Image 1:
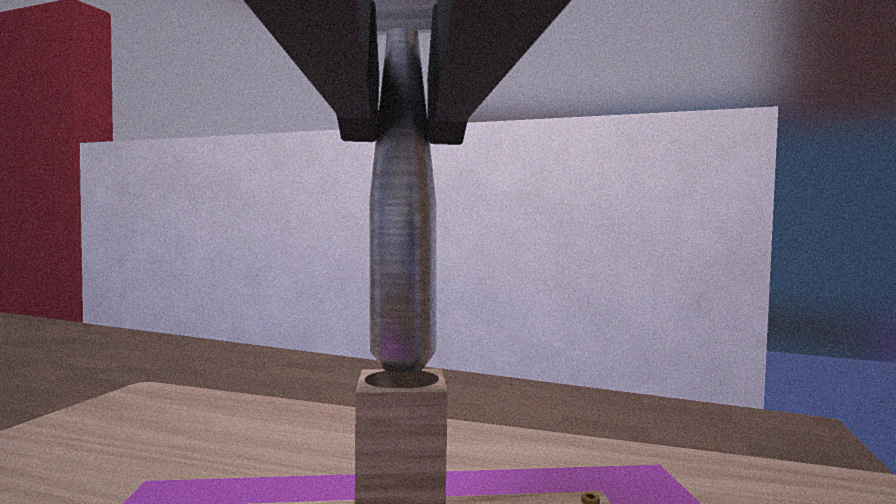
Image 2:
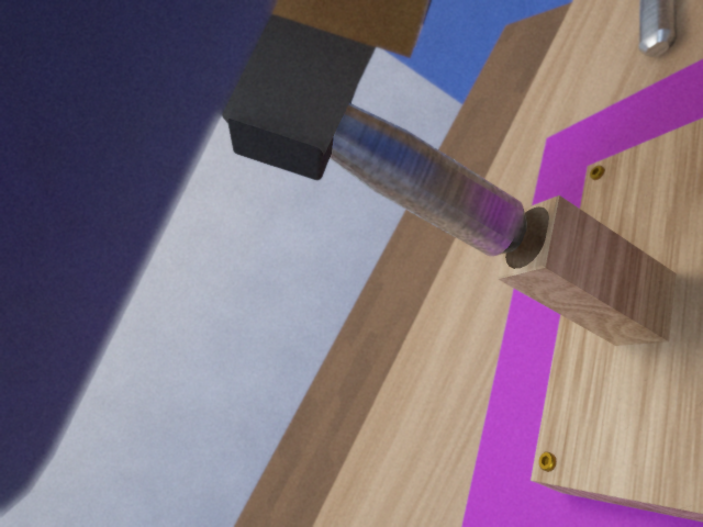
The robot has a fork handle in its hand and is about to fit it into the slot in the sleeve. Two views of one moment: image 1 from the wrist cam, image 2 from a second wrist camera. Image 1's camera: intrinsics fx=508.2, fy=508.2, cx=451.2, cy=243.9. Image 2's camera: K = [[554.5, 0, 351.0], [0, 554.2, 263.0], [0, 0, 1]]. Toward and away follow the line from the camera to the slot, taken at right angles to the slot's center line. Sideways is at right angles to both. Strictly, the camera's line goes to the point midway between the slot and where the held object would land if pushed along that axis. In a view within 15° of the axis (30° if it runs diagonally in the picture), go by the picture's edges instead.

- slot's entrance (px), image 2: (526, 237)
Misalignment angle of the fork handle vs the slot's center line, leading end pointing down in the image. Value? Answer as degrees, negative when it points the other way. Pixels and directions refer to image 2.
-1
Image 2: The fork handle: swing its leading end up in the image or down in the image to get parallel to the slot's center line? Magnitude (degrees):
down, 1°
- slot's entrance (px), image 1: (402, 378)
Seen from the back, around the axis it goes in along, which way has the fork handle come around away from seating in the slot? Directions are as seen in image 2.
Clockwise
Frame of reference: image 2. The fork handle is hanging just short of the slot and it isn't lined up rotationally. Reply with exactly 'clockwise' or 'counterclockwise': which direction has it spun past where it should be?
clockwise
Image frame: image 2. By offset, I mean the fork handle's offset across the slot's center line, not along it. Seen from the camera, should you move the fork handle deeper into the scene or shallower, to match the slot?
Shallower
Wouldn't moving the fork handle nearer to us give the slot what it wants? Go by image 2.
Yes
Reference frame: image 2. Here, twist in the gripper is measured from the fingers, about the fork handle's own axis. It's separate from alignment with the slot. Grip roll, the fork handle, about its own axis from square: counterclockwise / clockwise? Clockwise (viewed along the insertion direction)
clockwise
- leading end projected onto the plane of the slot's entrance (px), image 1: (403, 375)
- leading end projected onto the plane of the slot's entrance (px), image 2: (520, 238)
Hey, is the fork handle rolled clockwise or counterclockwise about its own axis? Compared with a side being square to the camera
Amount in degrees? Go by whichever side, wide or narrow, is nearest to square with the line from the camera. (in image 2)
counterclockwise, 22°
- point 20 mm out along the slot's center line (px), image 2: (461, 197)
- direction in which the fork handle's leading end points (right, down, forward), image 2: [0.83, 0.42, 0.36]
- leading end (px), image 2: (515, 235)
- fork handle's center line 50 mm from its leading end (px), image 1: (402, 140)
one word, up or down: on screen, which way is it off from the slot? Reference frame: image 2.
down
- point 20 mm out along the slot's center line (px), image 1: (403, 287)
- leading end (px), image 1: (403, 368)
